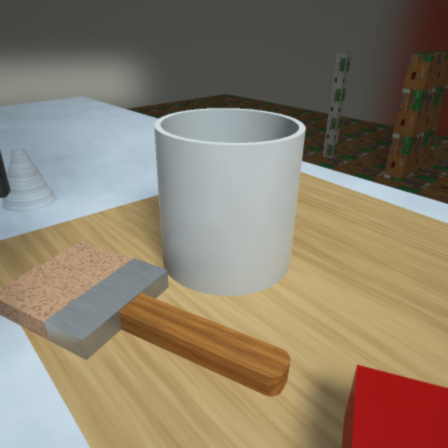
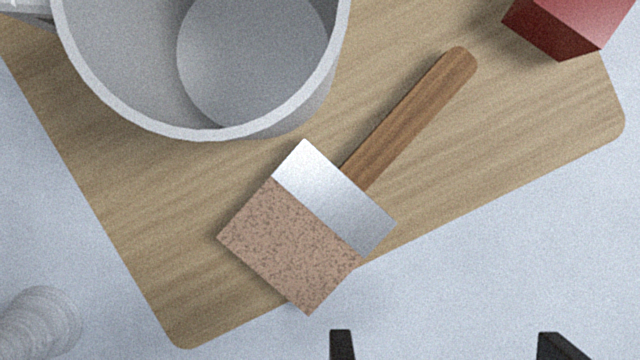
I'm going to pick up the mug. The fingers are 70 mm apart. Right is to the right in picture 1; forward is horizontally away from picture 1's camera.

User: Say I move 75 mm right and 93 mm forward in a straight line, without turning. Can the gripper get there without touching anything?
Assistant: No.
